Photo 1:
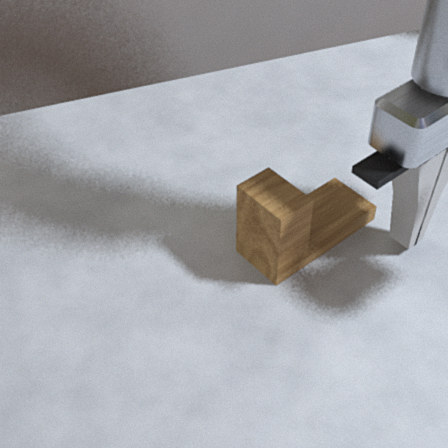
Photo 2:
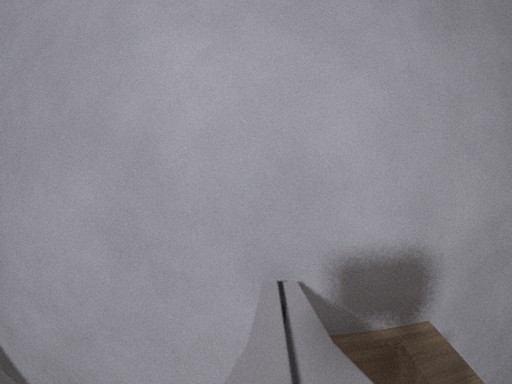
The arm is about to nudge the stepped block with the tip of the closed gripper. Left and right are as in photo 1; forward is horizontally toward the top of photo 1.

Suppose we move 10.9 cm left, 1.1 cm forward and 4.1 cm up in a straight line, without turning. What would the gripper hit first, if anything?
The stepped block
